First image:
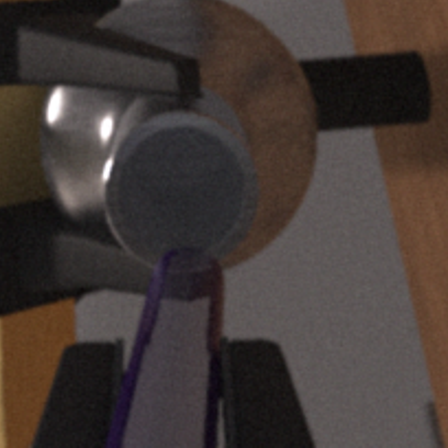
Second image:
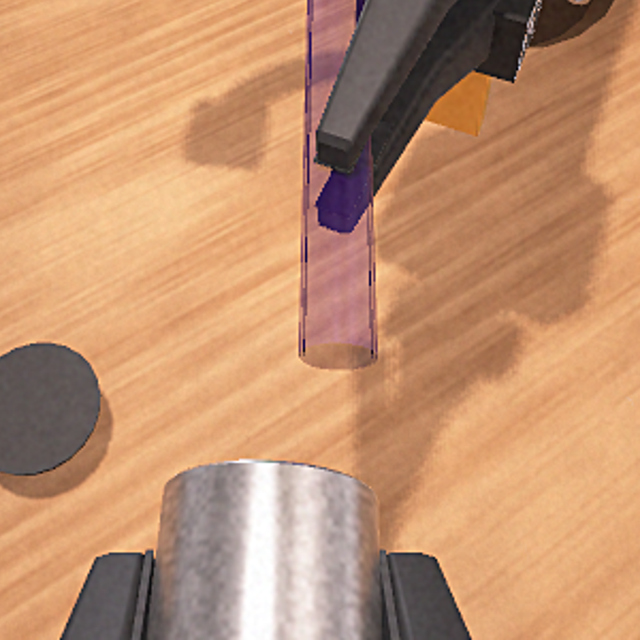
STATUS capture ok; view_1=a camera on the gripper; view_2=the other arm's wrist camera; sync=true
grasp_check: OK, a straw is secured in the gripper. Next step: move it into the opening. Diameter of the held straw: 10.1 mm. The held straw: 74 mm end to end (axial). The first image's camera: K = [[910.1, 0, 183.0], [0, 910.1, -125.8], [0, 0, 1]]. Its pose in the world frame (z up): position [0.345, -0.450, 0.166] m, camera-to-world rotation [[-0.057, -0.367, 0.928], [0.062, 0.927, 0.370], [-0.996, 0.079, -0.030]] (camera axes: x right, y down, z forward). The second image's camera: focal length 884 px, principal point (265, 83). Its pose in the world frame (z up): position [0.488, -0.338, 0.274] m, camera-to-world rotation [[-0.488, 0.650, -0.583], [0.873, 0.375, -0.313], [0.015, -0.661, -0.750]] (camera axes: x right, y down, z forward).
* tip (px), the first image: (188, 283)
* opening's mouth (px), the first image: (182, 191)
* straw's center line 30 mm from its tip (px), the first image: (171, 389)
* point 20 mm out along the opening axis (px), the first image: (184, 231)
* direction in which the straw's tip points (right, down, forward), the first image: [0.06, 0.08, 0.99]
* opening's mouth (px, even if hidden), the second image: (270, 494)
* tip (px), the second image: (337, 356)
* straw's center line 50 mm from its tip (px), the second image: (337, 51)
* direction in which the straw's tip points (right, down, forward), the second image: [-0.05, 0.80, -0.59]
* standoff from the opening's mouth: 17.1 mm
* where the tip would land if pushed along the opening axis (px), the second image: (338, 498)
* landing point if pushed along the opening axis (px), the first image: (185, 243)
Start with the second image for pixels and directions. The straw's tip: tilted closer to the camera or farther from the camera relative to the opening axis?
farther
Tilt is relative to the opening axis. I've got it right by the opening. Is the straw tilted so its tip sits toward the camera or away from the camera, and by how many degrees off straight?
Tip away from the camera, 4.5°
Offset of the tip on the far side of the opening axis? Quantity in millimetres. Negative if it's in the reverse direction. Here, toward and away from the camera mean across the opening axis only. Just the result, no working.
0.3
